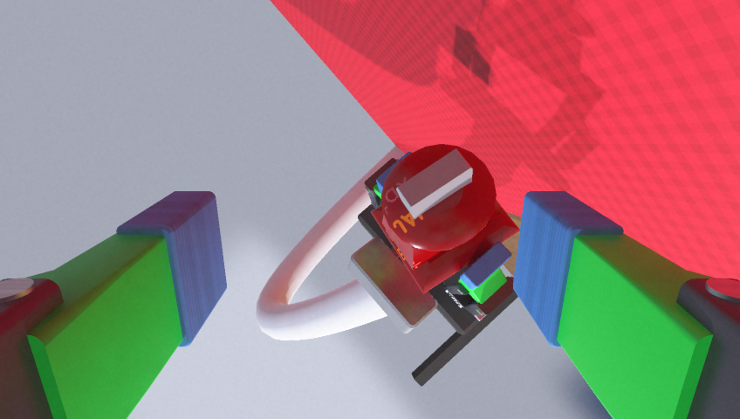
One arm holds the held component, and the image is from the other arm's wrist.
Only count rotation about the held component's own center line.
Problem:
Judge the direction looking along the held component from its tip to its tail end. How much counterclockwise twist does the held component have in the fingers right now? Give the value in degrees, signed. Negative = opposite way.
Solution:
-9
